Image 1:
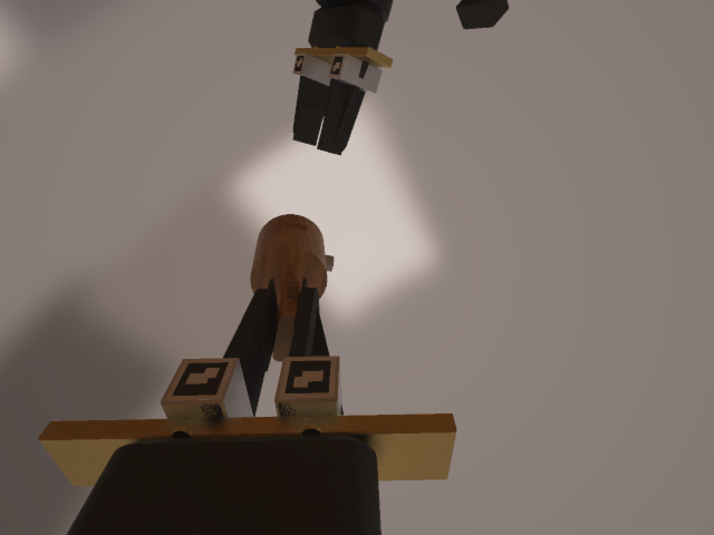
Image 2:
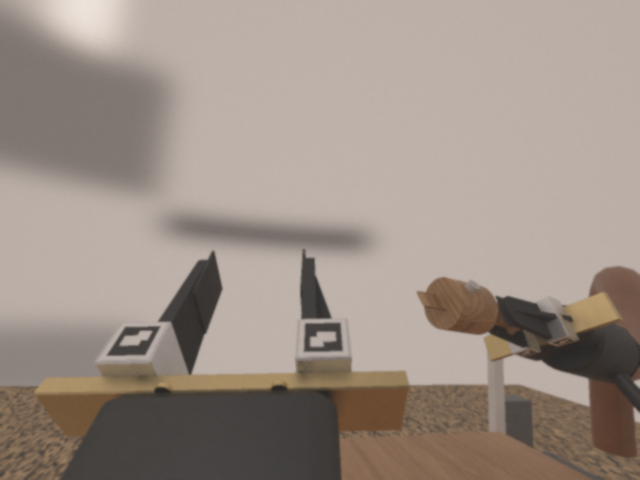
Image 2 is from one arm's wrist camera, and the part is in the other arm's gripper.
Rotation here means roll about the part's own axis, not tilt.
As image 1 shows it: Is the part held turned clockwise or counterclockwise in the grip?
Clockwise

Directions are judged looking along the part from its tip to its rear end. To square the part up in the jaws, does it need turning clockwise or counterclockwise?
Clockwise

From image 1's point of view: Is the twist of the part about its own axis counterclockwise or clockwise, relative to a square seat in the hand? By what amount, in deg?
15.9° clockwise

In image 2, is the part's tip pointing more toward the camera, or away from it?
Toward
